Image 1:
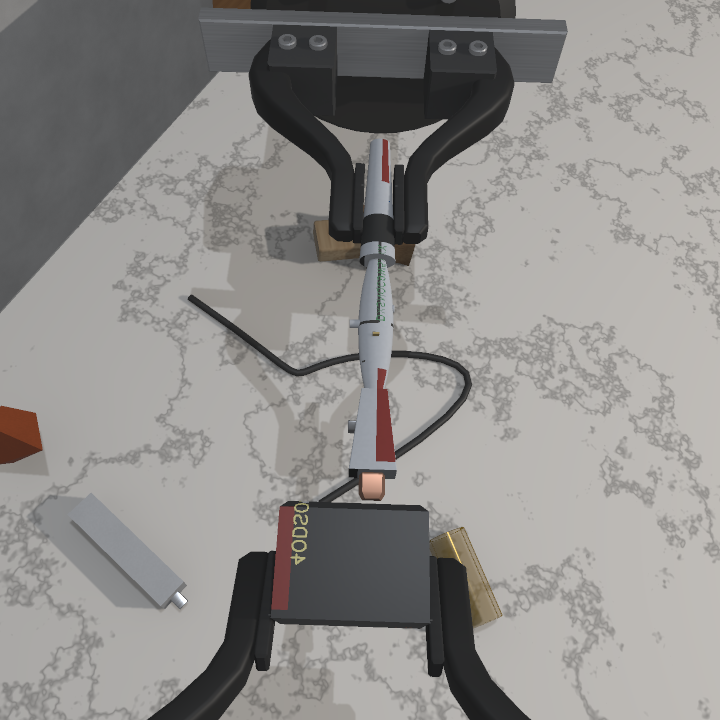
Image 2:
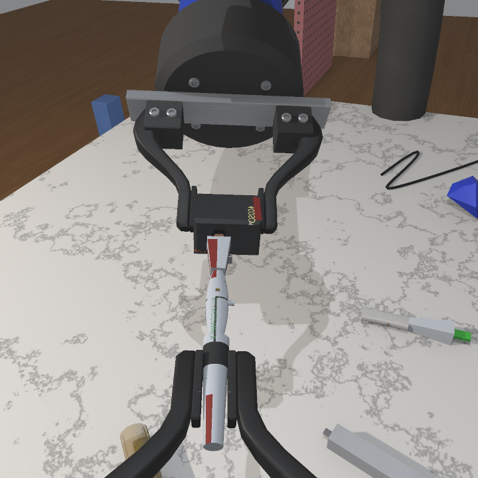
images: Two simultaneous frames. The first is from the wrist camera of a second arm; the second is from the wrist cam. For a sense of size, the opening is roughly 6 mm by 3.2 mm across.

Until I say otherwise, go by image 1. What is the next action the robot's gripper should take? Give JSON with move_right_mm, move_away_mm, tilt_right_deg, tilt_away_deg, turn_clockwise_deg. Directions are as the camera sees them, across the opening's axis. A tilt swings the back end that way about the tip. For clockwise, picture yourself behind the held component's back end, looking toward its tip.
{"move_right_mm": 0.0, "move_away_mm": -0.1, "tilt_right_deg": 0, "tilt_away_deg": 0, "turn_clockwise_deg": 0}
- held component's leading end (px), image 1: (371, 499)
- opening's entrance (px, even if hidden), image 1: (371, 508)
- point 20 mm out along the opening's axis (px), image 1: (373, 410)
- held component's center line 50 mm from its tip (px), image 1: (376, 276)
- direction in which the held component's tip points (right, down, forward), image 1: [-0.03, 0.91, -0.41]
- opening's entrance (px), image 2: (219, 233)
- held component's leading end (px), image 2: (219, 235)
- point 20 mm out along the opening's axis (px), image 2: (218, 264)
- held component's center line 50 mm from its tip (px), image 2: (216, 329)
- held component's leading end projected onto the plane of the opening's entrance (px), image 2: (219, 233)
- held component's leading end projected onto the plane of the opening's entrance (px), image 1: (371, 508)
